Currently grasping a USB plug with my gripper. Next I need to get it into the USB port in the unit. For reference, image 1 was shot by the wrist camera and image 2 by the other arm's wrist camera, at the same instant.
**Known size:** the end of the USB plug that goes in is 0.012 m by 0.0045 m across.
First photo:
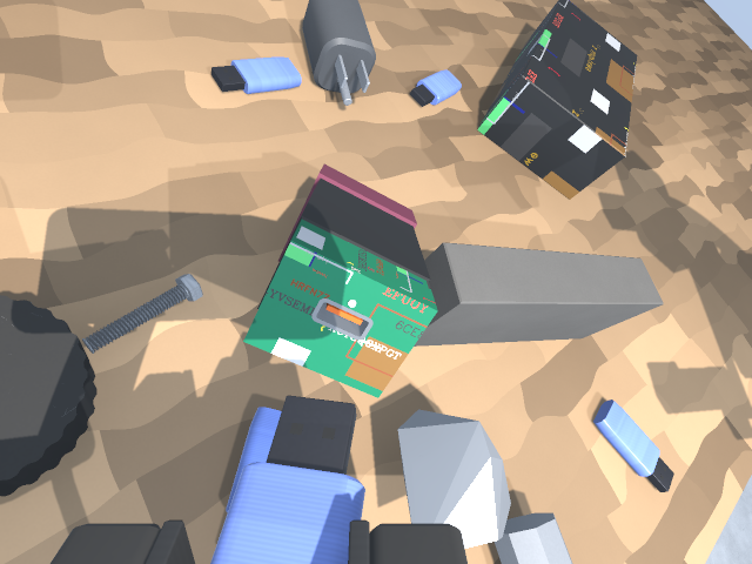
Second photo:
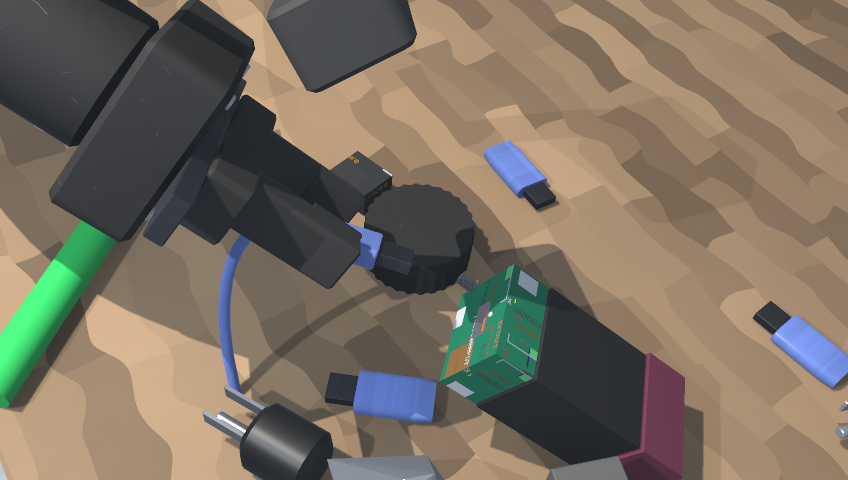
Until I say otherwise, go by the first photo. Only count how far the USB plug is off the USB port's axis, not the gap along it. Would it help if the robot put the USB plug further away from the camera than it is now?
Yes
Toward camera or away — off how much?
2.3 mm toward the camera.
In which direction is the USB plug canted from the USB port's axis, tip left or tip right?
right
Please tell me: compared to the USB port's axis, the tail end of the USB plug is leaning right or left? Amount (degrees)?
6 deg left
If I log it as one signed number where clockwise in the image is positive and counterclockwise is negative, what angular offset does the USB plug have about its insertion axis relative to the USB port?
-28°
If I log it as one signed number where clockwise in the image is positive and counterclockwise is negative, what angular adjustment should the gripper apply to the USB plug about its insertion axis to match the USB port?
28°
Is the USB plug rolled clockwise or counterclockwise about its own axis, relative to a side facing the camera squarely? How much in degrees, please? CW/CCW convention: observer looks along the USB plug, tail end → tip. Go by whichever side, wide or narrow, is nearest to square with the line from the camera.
12 deg counterclockwise
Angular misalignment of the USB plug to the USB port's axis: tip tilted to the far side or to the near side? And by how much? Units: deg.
22 deg to the near side
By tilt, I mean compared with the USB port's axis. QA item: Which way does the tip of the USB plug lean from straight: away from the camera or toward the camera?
The tip leans 22° toward the camera.
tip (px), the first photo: (322, 405)
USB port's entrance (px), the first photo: (342, 319)
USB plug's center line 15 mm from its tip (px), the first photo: (299, 497)
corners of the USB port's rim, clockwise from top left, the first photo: (324, 301), (369, 322), (360, 337), (315, 317)
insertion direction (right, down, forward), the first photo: [0.00, -0.43, 0.90]
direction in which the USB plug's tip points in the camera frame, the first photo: [0.15, -0.72, 0.68]
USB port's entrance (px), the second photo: (481, 319)
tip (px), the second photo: (411, 262)
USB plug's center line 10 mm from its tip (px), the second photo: (383, 253)
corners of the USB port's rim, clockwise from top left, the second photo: (480, 308), (489, 303), (482, 331), (473, 336)
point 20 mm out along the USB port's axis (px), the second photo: (438, 290)
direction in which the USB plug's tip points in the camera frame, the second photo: [0.95, 0.30, 0.06]
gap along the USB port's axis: 33.7 mm
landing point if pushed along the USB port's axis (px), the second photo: (485, 312)
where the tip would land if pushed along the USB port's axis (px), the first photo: (335, 310)
